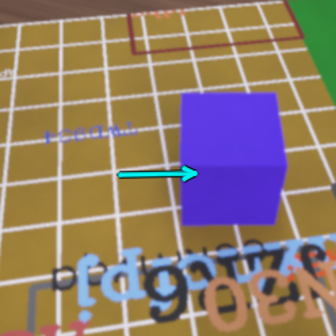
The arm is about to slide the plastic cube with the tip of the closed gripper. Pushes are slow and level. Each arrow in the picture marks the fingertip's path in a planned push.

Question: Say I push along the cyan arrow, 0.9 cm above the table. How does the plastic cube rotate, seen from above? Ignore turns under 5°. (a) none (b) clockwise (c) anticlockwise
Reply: a
